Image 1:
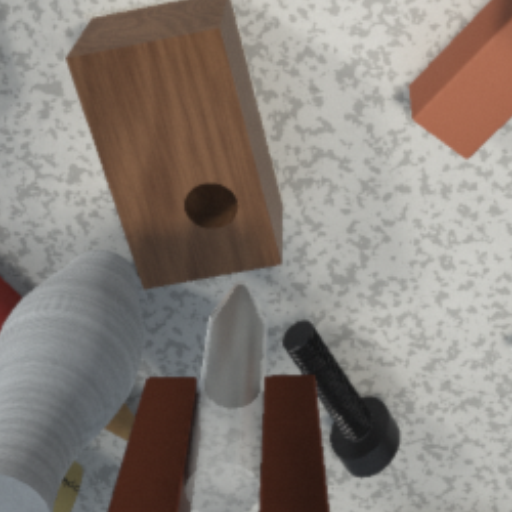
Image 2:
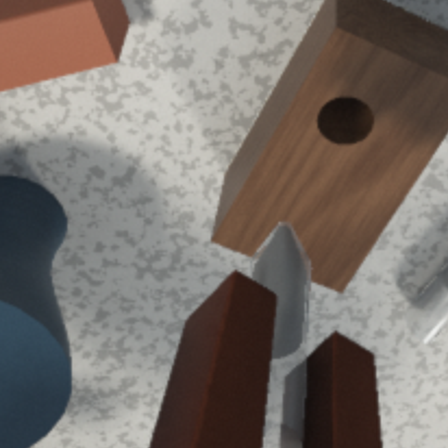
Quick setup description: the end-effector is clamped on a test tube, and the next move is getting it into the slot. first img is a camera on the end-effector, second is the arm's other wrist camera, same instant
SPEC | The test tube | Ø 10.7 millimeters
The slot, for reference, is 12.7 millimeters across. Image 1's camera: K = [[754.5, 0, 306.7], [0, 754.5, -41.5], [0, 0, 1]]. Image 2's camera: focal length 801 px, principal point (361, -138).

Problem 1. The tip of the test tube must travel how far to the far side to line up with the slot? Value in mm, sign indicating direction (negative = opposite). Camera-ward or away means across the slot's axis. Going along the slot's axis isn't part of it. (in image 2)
0.7
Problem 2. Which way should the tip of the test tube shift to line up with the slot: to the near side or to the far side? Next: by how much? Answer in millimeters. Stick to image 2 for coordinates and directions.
Far side, 0.7 mm
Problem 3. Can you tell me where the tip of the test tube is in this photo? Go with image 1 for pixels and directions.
(241, 285)
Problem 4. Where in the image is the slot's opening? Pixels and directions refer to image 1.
(211, 206)
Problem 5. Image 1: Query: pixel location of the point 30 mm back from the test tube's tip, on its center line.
(228, 427)
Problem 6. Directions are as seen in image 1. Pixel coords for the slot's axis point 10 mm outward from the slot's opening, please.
(206, 234)
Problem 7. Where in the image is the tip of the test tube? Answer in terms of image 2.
(284, 227)
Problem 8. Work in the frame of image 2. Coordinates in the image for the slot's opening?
(345, 121)
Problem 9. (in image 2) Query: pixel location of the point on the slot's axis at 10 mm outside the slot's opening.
(345, 150)
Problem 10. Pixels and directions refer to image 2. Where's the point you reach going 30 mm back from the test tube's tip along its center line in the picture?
(269, 379)
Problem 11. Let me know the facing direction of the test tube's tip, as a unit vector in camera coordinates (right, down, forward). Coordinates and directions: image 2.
[-0.02, -0.31, 0.95]
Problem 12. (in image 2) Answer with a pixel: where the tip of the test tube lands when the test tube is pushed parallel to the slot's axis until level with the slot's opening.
(295, 116)
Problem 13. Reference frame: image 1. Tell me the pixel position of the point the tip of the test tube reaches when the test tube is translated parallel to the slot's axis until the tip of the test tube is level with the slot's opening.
(250, 183)
